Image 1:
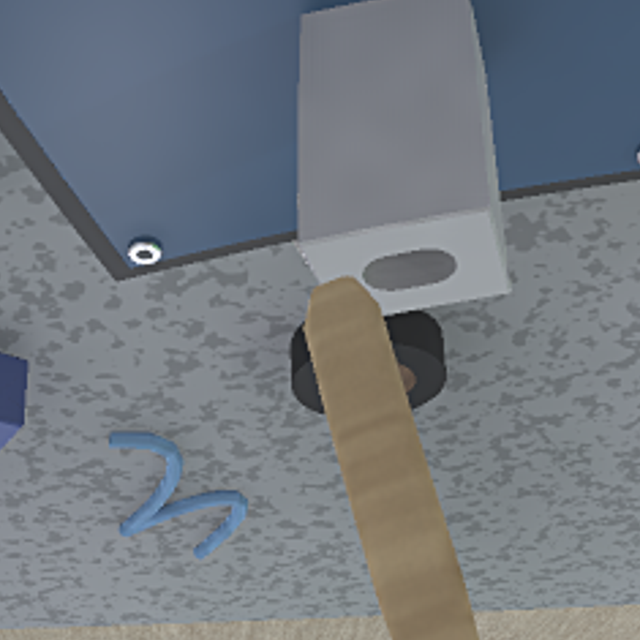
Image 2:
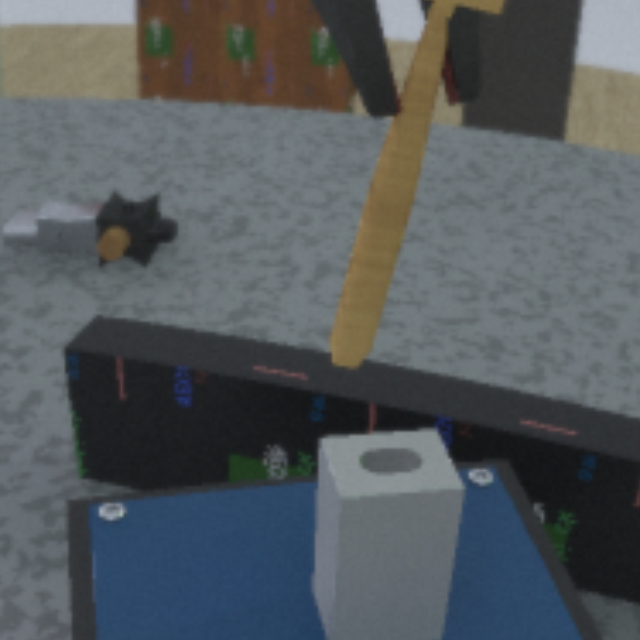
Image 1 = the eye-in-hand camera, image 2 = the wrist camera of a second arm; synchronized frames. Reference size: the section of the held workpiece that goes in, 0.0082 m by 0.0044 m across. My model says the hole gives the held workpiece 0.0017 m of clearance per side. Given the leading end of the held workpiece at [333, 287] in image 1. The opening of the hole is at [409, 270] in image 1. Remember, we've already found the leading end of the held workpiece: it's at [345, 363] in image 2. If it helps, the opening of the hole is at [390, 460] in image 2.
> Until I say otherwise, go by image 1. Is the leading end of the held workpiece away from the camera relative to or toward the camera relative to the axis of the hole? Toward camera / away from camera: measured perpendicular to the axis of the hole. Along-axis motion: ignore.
toward
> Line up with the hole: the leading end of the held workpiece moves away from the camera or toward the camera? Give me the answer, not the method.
away
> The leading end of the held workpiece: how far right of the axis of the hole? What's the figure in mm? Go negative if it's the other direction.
-8.6
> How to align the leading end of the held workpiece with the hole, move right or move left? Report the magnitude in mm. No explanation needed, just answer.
right, 8.6 mm
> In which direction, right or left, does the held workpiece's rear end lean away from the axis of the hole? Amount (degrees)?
right, 10.5 degrees
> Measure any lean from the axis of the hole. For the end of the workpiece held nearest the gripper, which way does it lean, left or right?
right
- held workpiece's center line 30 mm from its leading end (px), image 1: [406, 543]
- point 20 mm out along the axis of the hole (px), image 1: [421, 416]
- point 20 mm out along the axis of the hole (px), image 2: [399, 366]
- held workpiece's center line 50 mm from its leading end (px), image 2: [413, 113]
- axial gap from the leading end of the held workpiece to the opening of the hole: 11.5 mm
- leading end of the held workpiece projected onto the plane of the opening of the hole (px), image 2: [342, 414]
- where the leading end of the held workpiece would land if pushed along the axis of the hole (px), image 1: [331, 200]
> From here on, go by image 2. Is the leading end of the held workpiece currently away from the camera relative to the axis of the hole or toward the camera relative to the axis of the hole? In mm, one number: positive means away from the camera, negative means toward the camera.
+14.3
